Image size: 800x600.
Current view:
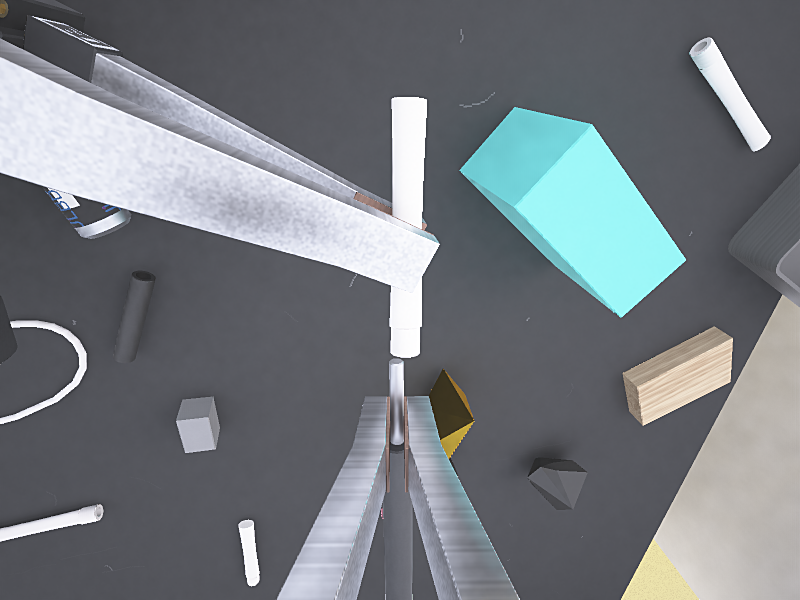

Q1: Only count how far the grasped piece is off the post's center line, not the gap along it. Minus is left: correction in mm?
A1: -3 mm
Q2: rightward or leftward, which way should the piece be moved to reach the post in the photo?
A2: leftward
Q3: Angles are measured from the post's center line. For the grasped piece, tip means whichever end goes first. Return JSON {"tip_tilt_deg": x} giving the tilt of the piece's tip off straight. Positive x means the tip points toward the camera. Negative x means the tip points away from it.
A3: {"tip_tilt_deg": 9}
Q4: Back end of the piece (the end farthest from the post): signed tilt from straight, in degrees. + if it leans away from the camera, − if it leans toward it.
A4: 9°
